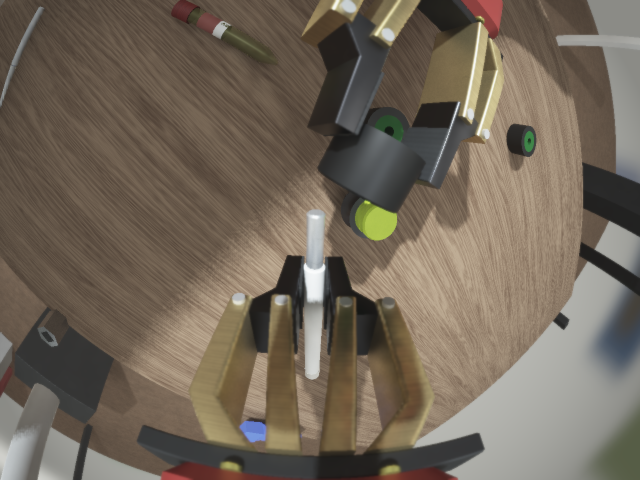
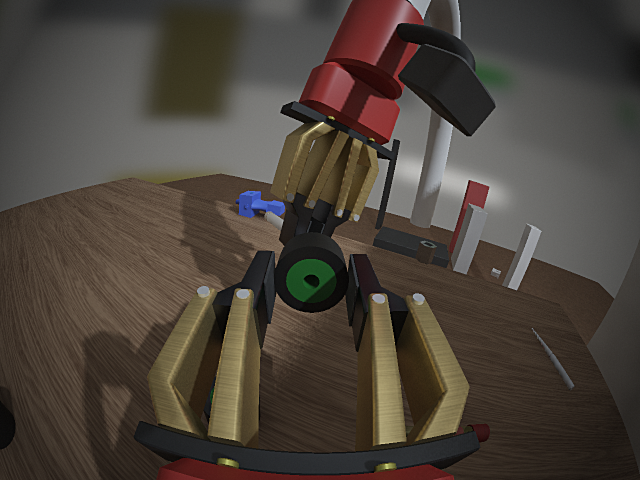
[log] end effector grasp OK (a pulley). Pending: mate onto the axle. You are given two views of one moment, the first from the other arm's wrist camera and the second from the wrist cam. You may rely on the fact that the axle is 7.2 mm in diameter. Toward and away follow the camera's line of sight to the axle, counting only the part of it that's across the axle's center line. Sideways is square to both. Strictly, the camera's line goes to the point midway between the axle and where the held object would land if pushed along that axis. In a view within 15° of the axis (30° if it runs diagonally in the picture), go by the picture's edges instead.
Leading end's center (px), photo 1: x=357, y=190
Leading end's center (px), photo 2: x=311, y=262
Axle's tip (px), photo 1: x=316, y=212

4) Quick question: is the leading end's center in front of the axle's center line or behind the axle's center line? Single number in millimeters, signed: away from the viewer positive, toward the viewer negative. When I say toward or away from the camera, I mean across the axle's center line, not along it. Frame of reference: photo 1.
3

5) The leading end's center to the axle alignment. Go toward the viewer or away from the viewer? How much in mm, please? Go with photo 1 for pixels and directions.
Toward, 3 mm
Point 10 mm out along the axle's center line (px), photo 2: x=336, y=264
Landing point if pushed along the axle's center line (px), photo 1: x=355, y=212
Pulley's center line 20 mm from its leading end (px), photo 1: x=382, y=144
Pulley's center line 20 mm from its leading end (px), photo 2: x=311, y=280
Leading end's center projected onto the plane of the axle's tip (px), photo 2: x=304, y=256
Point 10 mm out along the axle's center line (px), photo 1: x=316, y=187
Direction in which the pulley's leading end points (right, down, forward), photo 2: [-0.01, -0.32, 0.95]

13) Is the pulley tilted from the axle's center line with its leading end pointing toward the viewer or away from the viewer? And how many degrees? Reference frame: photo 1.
Toward, 12 degrees

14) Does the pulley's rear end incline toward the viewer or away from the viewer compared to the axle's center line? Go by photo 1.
Away
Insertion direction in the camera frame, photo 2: [-0.46, -0.29, 0.84]

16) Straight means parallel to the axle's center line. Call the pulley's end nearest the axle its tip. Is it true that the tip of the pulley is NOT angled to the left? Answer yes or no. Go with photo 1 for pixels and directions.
no

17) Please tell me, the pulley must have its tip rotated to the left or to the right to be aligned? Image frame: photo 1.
To the right.
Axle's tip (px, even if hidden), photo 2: x=327, y=258
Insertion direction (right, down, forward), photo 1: [-0.03, 0.85, 0.52]
